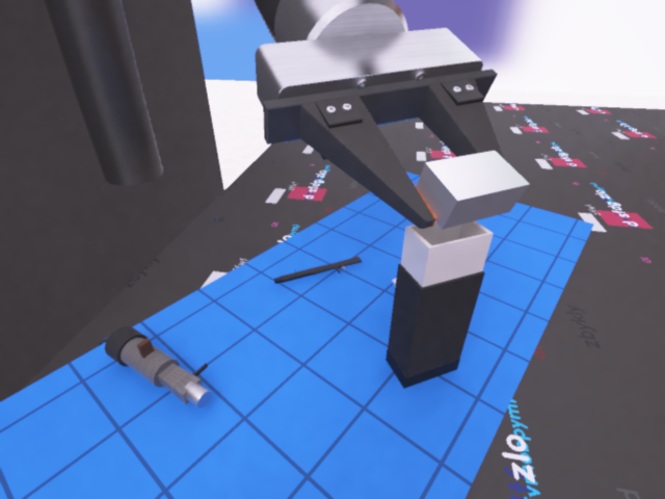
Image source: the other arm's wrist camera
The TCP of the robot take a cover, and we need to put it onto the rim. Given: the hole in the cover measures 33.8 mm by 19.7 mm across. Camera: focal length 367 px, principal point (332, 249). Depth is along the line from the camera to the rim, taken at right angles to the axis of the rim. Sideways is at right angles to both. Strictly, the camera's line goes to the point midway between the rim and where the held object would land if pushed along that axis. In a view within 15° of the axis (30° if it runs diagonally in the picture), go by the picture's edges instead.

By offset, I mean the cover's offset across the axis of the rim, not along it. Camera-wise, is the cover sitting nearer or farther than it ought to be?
farther
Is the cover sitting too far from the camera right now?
Yes
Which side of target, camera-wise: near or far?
Far.
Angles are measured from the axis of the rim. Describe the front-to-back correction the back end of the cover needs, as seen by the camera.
Leaning away from the camera
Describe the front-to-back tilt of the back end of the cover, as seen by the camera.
Leaning toward the camera
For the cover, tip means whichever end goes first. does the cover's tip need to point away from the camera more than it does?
no
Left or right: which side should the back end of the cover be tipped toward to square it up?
Left
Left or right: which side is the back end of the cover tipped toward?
Right
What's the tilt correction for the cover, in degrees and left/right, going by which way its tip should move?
13.1° right
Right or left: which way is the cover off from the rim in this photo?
It's off to the right.
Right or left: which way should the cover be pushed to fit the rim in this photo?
It should be pushed to the left.
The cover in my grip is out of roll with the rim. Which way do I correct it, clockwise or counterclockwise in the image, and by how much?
Clockwise, by 3.1°.
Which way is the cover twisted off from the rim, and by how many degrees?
Counterclockwise, 3.1°
